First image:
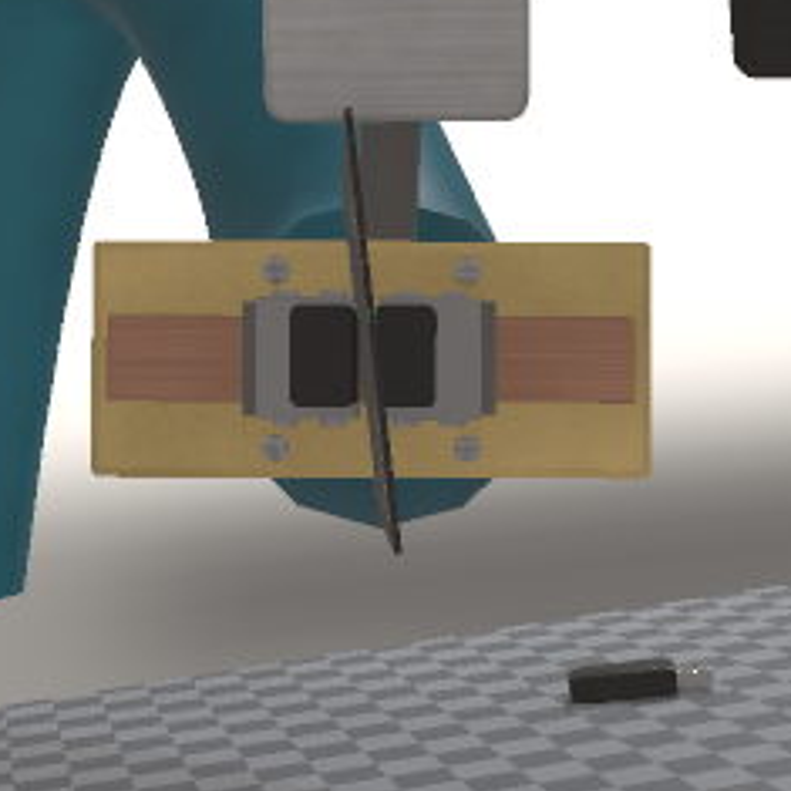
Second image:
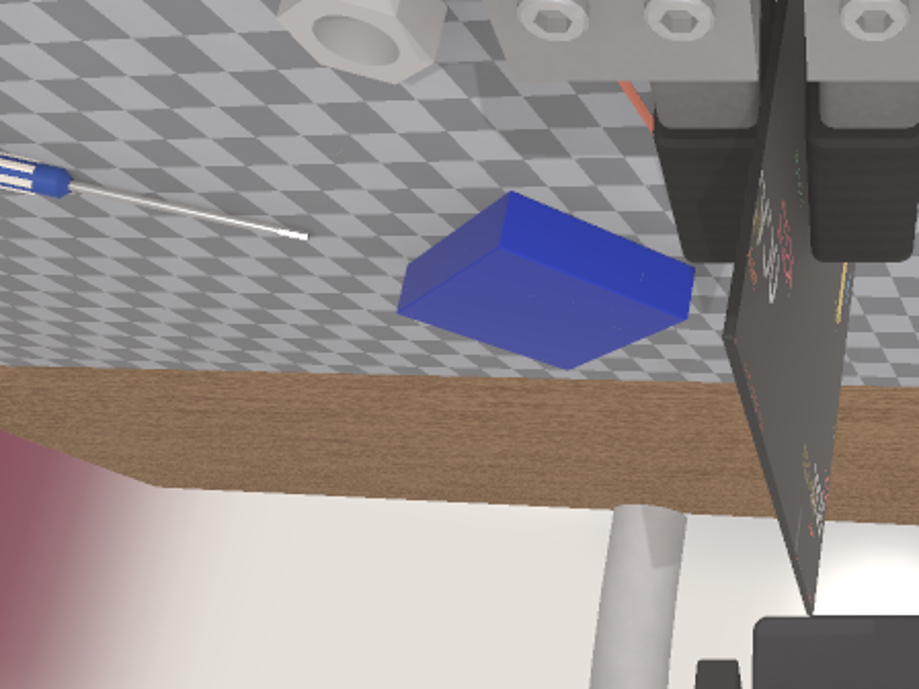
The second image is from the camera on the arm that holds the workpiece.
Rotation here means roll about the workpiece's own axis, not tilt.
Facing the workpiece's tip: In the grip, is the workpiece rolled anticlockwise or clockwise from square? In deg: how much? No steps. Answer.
7° anticlockwise

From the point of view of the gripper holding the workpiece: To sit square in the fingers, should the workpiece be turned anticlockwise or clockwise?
anticlockwise
